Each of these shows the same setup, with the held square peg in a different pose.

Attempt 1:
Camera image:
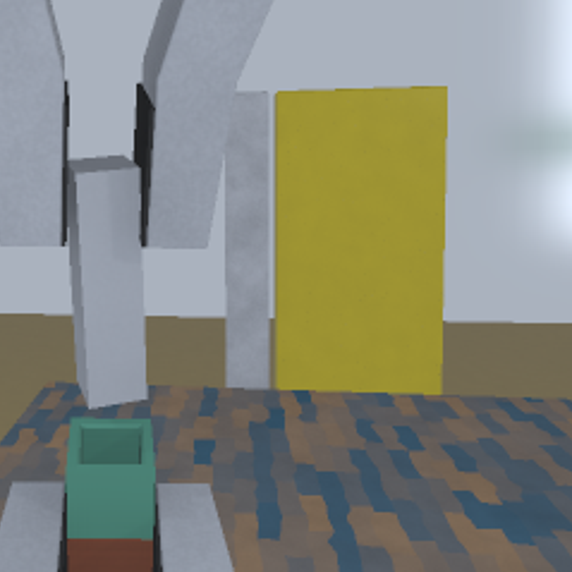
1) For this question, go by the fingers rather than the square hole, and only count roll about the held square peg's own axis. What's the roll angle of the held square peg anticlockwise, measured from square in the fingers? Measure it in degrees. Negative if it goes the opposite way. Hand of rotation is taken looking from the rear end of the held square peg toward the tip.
10
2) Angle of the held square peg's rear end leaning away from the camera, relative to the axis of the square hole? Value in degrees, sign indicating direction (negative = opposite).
2
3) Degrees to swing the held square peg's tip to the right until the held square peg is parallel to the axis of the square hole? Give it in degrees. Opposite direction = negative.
-3
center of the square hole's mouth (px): (110, 443)
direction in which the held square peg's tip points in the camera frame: [0.04, 0.96, 0.29]

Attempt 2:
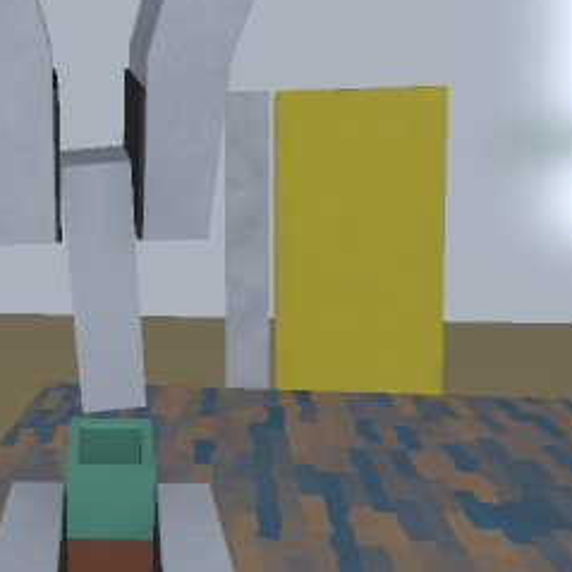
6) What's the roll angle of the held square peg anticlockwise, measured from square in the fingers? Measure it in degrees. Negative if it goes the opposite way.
0
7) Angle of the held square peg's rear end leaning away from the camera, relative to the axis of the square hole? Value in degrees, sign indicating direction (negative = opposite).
0
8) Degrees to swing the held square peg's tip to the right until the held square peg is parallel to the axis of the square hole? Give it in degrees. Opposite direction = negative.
-4
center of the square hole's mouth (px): (110, 443)
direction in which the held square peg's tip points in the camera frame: [0.07, 0.95, 0.32]

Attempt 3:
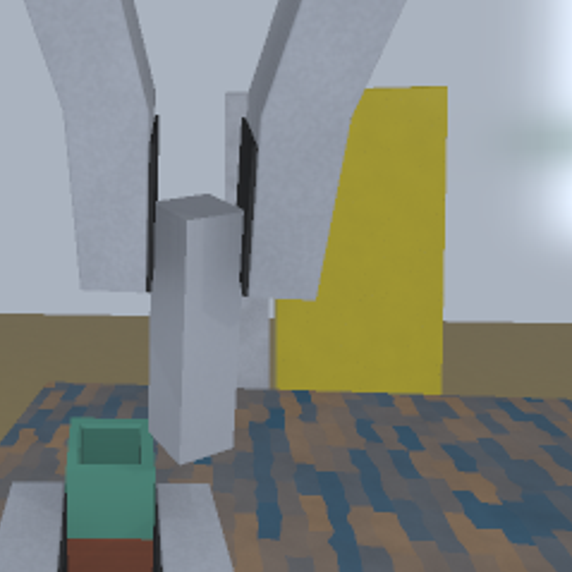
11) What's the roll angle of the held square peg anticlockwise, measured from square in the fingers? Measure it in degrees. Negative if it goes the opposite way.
31
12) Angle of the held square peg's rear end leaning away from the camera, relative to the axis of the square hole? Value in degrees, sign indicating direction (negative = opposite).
1
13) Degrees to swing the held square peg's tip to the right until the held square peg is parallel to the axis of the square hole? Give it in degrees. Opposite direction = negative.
0
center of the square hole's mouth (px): (110, 443)
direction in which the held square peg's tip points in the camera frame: [0.00, 0.95, 0.31]

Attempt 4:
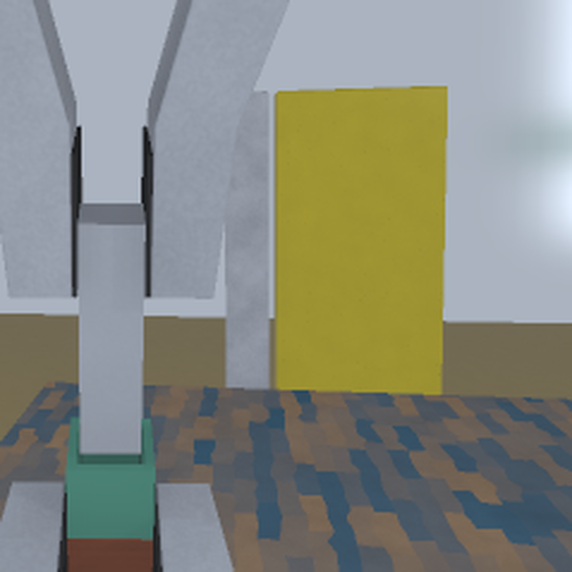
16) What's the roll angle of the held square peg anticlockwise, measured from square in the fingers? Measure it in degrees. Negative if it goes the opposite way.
0
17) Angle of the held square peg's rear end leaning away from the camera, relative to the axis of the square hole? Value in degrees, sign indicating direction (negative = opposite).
0
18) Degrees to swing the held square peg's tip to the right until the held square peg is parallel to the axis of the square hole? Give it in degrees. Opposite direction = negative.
0
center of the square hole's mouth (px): (110, 443)
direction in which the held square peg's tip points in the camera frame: [0.00, 0.95, 0.32]

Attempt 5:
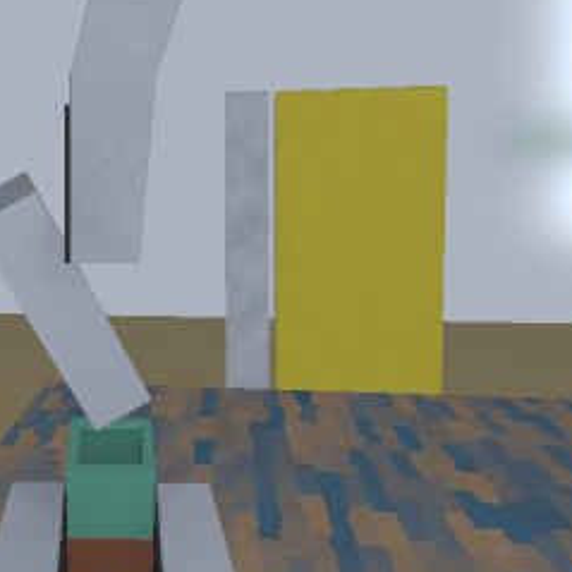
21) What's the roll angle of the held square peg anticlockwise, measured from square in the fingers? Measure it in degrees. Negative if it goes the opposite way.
16
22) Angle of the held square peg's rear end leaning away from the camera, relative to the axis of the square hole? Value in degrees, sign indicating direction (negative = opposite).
-8
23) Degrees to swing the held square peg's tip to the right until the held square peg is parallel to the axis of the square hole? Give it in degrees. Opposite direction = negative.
-25
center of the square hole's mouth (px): (110, 443)
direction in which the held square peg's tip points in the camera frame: [0.42, 0.81, 0.41]
